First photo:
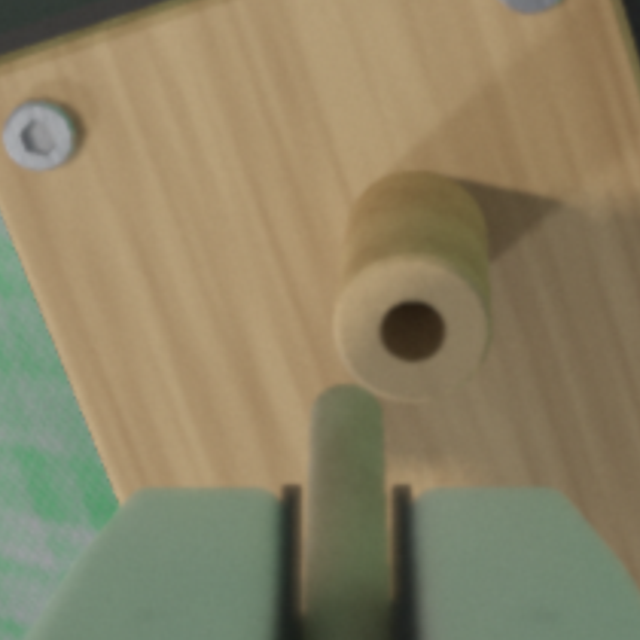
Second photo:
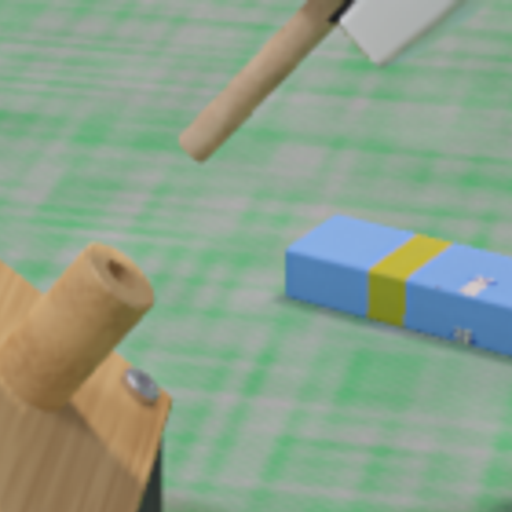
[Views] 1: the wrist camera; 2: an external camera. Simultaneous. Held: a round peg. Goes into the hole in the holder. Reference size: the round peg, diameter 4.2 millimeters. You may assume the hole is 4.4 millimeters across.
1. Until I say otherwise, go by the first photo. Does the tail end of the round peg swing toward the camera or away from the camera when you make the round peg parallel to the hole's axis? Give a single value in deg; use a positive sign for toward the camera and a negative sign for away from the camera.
-1

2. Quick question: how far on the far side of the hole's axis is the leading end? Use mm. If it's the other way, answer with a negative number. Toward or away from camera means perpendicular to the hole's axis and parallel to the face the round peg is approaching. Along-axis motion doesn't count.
-1.1

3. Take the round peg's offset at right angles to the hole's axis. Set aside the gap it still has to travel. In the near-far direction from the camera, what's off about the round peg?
It's too near the camera.

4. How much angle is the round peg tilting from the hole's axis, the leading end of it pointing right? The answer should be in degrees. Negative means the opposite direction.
-2

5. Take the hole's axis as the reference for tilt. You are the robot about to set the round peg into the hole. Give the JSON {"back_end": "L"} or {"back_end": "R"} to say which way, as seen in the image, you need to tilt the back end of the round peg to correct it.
{"back_end": "L"}

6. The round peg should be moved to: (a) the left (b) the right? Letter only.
b

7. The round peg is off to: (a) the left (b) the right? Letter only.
a
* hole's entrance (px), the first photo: (412, 331)
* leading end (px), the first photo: (346, 417)
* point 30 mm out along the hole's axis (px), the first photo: (407, 542)
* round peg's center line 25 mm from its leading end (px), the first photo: (347, 624)
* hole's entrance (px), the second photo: (121, 274)
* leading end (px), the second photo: (192, 149)
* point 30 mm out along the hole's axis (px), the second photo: (281, 92)
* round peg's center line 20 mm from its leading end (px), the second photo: (307, 28)
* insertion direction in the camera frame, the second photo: [-0.64, 0.58, 0.50]
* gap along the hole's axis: 16.9 mm
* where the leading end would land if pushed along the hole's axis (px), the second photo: (104, 249)
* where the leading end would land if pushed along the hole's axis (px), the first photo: (356, 312)
